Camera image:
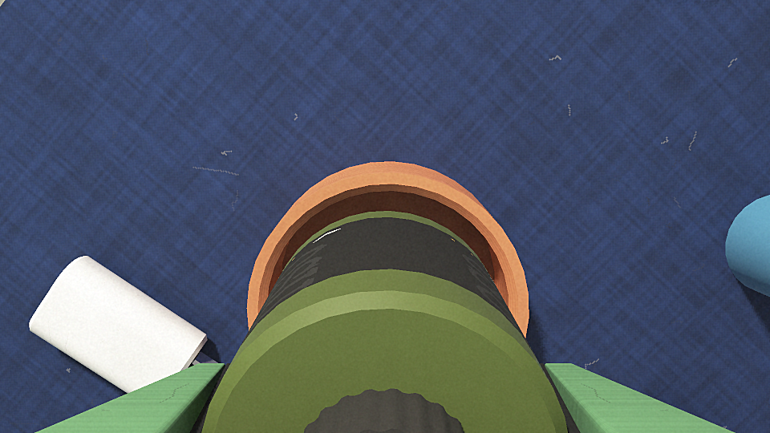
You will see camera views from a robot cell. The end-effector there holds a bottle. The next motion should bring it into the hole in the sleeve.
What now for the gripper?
It's lined up and straight, so push it straight in.
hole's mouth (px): [388, 313]
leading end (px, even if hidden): [385, 320]
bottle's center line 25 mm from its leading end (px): [385, 359]
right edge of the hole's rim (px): [510, 312]
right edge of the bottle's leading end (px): [489, 320]
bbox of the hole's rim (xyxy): [266, 192, 510, 426]
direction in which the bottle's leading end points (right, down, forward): [0.00, -0.18, 0.98]
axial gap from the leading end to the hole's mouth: 9.9 mm
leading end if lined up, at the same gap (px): [388, 325]
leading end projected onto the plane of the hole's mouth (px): [385, 308]
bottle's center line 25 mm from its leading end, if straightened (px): [385, 359]
